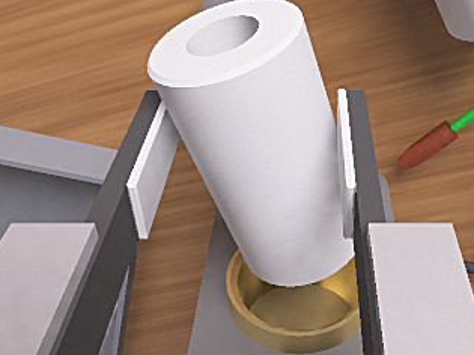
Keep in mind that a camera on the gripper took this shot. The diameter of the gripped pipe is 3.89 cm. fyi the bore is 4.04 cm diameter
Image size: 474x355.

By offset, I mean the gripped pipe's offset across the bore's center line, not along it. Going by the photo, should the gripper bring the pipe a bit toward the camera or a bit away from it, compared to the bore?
A bit toward the camera, 2 mm.
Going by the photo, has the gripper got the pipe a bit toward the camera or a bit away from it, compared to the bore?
A bit away from the camera, 2 mm.
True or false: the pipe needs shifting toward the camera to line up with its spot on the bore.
True
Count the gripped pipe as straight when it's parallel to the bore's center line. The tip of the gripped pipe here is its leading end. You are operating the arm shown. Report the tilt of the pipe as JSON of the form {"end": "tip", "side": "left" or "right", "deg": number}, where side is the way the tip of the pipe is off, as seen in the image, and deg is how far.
{"end": "tip", "side": "right", "deg": 15}
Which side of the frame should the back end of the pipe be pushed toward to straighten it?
Right
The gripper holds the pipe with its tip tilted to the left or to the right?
The tip is tilted to the right.
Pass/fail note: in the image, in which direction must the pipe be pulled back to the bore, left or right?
Left
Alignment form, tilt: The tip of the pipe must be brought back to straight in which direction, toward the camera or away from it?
The tip must be brought back 4° toward the camera.
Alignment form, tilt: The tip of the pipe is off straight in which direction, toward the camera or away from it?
The tip is off straight by 4° away from the camera.
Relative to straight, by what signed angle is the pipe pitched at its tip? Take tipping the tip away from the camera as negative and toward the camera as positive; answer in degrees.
-4°
